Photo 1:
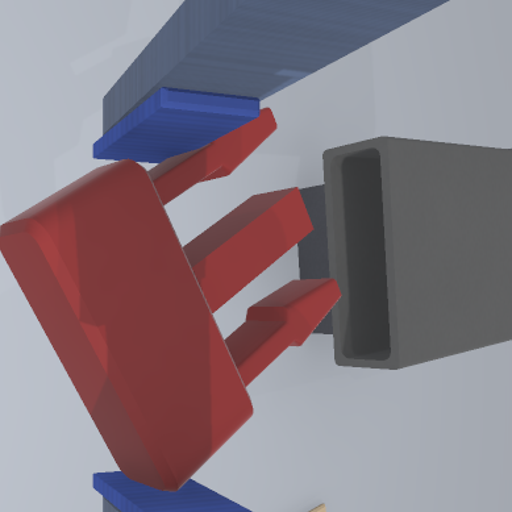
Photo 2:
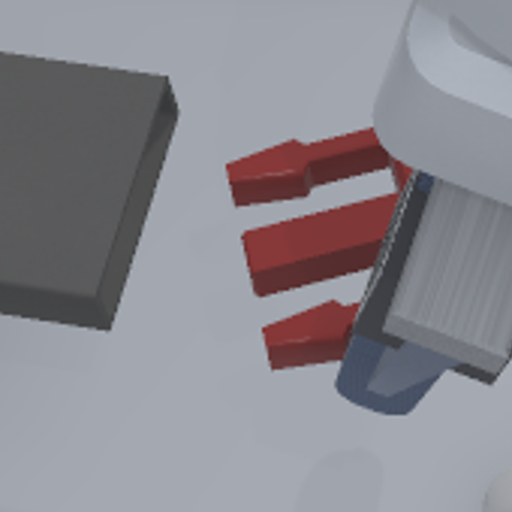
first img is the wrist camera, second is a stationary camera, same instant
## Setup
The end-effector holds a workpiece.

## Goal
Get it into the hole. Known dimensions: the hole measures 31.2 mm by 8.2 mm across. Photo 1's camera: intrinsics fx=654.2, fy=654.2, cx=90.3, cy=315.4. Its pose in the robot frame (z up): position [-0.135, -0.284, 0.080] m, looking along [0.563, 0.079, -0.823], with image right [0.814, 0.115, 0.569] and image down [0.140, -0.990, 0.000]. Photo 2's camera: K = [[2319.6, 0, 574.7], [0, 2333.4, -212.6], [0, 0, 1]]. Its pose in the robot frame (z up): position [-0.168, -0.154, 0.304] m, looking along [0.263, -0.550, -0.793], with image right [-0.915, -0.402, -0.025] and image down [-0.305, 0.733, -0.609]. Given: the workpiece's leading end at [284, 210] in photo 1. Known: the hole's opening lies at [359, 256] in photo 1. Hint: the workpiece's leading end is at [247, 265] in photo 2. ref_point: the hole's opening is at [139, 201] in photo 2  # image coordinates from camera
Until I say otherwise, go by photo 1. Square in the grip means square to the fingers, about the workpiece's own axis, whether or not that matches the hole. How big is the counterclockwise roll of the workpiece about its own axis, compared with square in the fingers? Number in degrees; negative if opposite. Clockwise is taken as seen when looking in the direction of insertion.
-1
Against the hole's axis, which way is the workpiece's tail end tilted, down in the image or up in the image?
Down
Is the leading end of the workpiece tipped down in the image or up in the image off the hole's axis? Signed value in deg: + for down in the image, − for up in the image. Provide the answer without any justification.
-26
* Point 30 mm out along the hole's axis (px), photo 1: [218, 267]
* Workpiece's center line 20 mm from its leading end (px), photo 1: [188, 285]
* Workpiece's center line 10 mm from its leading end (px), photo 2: [321, 246]
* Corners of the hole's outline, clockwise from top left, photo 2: [166, 86], [176, 116], [110, 320], [99, 293]
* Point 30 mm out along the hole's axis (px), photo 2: [353, 234]
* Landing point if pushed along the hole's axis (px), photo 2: [123, 246]
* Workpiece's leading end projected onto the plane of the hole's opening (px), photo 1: [359, 209]
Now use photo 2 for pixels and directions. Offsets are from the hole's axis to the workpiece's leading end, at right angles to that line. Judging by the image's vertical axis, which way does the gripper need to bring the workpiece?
Up
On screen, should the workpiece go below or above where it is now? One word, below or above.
above
